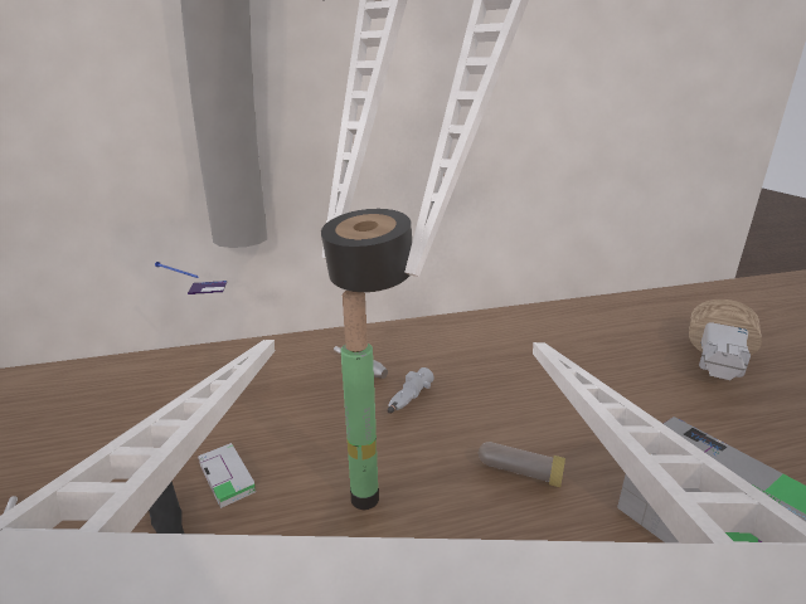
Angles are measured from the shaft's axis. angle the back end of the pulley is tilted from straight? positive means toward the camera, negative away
+7°
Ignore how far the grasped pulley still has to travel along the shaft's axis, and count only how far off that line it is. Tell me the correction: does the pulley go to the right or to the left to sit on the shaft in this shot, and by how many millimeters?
To the left, 7.5 millimeters
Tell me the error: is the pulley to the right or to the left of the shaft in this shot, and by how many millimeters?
To the right, 7.5 millimeters
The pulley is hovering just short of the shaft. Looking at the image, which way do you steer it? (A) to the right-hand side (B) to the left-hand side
B
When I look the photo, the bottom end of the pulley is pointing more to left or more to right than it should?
right
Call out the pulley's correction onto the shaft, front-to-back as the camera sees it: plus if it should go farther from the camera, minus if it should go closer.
-1.9 mm
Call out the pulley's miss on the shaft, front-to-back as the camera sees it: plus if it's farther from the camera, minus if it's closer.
+1.9 mm
